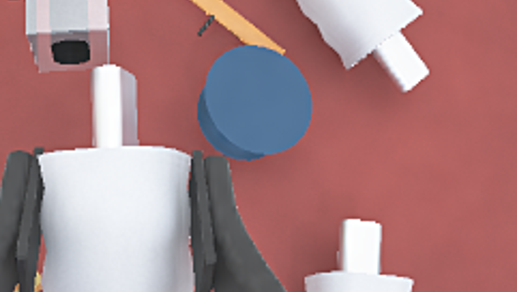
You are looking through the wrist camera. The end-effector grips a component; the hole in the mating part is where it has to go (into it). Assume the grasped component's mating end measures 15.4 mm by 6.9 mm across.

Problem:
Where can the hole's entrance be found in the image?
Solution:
[71, 52]
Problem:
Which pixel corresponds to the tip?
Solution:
[113, 73]
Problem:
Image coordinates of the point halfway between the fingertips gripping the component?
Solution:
[117, 174]
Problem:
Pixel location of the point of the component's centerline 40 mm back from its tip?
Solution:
[119, 249]
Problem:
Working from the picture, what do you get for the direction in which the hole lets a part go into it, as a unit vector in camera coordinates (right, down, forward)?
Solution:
[-0.06, -0.98, 0.21]
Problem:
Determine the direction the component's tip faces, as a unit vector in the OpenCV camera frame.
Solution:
[-0.03, -0.99, 0.13]
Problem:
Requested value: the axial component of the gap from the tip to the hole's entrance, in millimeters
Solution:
6.0 mm
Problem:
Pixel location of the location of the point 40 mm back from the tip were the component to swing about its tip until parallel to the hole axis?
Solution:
[124, 248]
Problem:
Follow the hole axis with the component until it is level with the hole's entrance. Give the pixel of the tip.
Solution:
[112, 48]
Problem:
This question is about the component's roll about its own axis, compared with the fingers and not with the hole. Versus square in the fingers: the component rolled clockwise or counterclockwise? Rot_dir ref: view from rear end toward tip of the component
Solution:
Counterclockwise
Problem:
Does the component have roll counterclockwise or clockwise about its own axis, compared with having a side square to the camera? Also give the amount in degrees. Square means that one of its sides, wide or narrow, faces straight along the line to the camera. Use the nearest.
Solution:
Counterclockwise, 21°
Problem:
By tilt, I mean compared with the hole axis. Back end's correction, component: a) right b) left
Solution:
a
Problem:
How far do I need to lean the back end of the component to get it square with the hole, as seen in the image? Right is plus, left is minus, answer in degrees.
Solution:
2°
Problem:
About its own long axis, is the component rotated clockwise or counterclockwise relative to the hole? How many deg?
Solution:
Counterclockwise, 22°
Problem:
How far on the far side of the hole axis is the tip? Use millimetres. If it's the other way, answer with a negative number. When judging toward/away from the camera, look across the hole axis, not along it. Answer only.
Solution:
-1.5
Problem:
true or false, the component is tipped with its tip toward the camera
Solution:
true
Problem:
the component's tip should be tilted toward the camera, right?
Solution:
no
